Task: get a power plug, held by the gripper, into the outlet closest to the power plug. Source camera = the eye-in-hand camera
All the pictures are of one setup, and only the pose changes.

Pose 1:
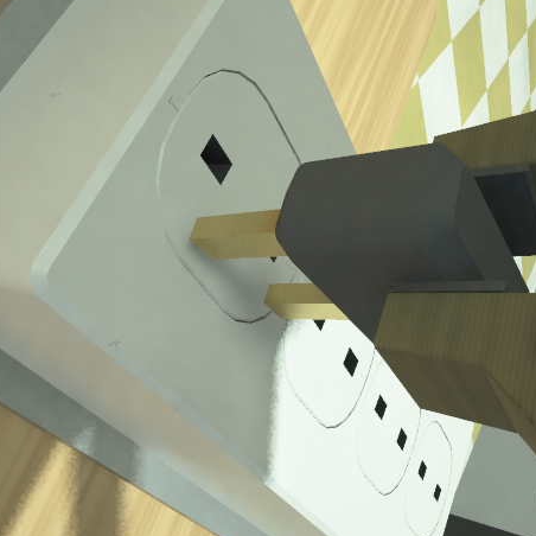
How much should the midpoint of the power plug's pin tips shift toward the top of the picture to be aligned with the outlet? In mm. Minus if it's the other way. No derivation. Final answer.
12.0
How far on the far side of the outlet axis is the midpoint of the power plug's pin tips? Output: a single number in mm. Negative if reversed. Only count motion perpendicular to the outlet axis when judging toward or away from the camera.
-3.4
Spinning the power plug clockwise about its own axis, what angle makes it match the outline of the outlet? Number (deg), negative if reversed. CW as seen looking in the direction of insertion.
7
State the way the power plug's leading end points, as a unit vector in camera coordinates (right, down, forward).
[-0.80, 0.00, 0.60]

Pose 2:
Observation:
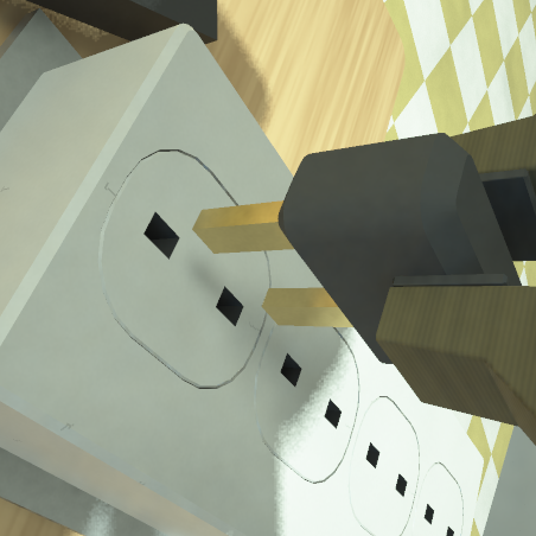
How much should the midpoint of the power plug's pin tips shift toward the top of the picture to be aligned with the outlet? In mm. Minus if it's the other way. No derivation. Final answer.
0.0
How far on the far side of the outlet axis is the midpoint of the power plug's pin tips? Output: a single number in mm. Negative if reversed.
0.0
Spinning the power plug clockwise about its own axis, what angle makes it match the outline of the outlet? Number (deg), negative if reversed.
0
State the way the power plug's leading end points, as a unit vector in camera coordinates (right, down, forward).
[-0.80, 0.00, 0.60]

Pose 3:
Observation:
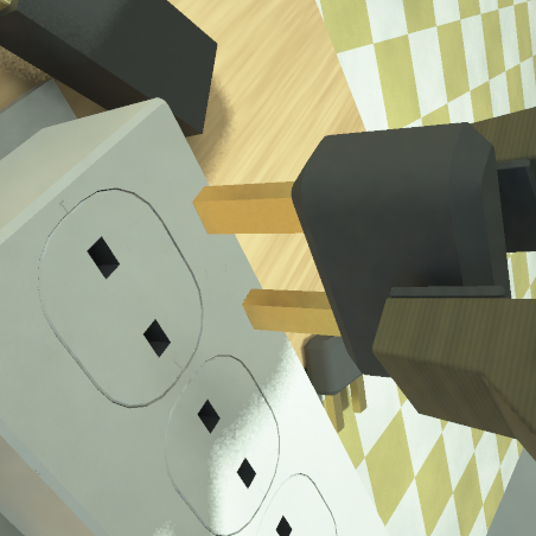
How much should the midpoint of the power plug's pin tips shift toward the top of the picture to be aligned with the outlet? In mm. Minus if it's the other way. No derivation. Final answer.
-6.5
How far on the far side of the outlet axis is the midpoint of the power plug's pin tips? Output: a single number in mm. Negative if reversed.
-6.6
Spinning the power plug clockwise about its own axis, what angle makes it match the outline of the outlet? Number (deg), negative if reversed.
3
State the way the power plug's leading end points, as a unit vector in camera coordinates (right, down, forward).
[-0.86, -0.04, 0.51]

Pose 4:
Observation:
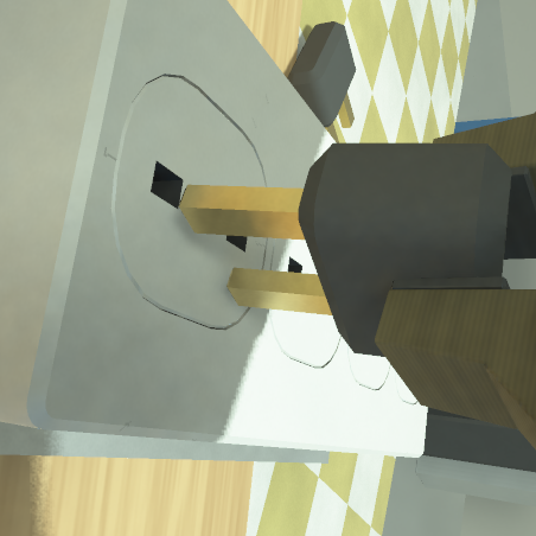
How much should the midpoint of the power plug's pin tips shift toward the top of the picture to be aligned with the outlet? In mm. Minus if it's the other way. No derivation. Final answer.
6.4
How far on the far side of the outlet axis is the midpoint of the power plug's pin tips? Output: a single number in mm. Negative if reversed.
-1.7
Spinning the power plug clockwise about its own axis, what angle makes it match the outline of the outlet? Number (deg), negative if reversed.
-17
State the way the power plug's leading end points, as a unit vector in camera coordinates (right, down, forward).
[-0.93, -0.09, 0.36]
